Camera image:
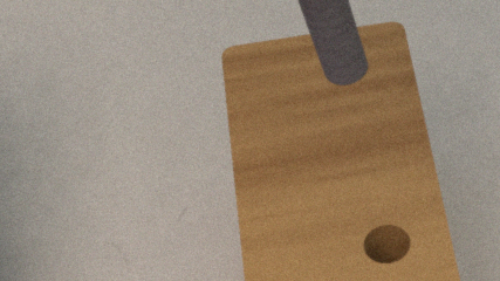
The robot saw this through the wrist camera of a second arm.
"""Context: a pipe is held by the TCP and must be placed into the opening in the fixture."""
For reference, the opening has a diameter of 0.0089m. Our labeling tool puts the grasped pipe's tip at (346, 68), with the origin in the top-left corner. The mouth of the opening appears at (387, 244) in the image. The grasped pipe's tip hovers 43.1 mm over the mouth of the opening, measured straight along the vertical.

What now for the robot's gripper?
Tilt the pipe's top 5° right, pivoting on its tip. Shift the pipe 0.9 mm right and 3.2 mm closer to the camera. Then push it straight in.
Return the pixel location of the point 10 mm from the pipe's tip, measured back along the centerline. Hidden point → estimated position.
(330, 20)
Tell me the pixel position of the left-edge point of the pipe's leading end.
(324, 73)
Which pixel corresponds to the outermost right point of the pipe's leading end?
(367, 63)
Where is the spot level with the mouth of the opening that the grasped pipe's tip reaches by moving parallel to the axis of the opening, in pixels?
(379, 231)
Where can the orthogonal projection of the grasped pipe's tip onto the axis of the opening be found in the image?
(355, 82)
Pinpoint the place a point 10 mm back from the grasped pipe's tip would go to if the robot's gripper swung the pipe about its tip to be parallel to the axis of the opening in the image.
(336, 19)
